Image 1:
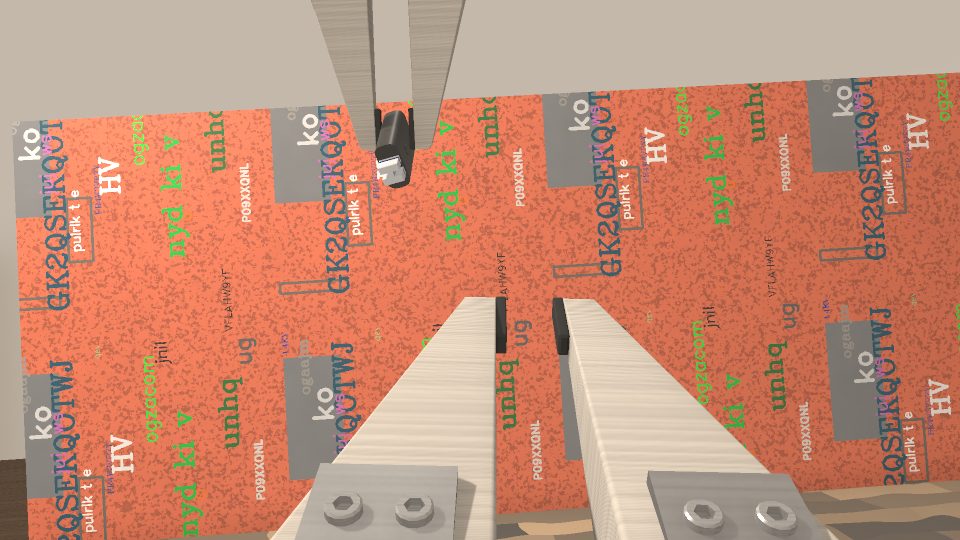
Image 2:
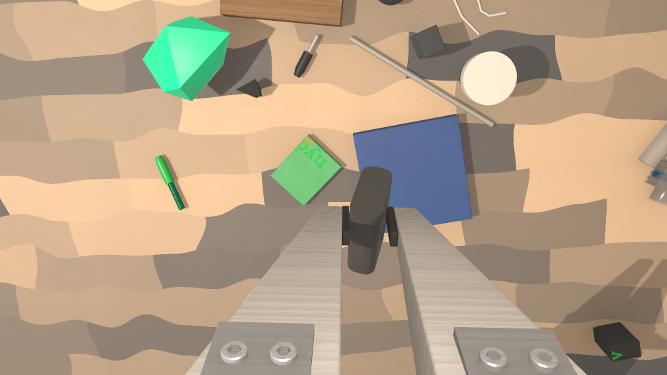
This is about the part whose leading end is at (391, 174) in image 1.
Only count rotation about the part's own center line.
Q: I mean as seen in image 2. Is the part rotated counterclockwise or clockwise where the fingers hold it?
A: clockwise
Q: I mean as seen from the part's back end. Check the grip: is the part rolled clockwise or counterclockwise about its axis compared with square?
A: clockwise
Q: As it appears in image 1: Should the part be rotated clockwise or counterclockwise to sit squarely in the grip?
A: clockwise
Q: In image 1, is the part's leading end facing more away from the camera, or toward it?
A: toward
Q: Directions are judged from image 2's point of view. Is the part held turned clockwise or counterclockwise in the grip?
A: clockwise
